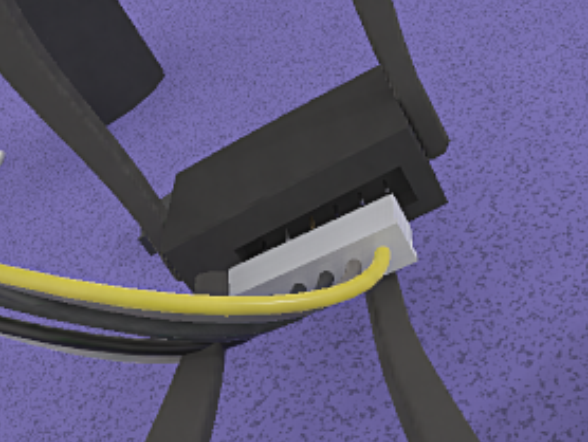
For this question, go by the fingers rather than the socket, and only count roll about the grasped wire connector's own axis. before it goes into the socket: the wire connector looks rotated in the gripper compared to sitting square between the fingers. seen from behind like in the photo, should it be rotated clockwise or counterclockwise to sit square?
clockwise
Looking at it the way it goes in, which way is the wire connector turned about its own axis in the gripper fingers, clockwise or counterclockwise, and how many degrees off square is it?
29° counterclockwise
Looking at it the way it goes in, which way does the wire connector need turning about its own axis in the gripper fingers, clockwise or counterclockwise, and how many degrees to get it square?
29° clockwise
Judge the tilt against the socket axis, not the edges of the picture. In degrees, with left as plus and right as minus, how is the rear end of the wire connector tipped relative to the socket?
+7°
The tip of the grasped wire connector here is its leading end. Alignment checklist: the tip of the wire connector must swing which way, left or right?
left
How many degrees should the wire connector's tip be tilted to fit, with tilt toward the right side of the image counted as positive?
-7°
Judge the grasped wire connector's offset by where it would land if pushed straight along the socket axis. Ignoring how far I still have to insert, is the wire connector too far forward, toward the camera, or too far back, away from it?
It's too far back.
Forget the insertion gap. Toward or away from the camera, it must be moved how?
Toward the camera
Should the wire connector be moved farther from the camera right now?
No
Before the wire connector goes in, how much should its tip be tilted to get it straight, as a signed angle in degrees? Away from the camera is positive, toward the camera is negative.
-4°
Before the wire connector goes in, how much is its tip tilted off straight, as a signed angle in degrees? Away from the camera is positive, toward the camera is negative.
+4°
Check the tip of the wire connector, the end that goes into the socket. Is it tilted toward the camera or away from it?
Away from it
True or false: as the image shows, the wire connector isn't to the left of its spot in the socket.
False
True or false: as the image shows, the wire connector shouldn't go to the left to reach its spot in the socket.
True
